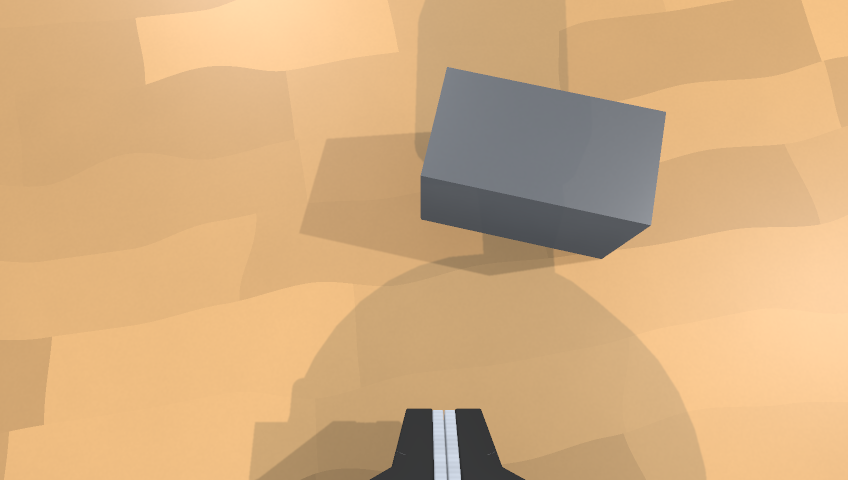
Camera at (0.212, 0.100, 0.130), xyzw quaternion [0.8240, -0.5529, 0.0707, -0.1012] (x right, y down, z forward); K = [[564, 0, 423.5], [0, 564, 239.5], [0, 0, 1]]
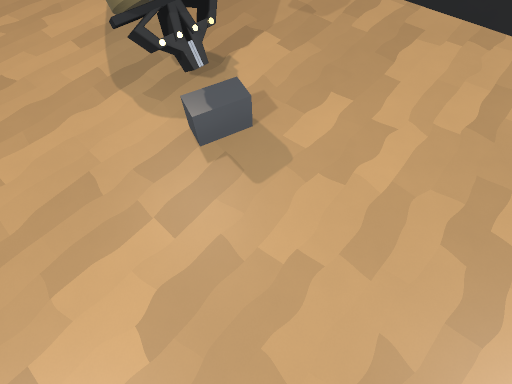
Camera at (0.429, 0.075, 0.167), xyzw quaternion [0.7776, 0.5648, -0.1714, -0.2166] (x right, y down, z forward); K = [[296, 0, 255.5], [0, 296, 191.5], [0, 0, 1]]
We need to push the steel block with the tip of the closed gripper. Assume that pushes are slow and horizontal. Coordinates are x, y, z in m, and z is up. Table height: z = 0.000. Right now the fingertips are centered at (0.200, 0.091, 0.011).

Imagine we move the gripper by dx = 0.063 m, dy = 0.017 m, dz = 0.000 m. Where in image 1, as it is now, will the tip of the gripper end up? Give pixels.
(475, 155)

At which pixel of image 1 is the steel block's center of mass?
(530, 171)

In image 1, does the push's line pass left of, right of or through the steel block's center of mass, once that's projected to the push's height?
Left of it

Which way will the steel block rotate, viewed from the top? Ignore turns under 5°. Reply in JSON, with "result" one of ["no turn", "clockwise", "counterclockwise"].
{"result": "clockwise"}
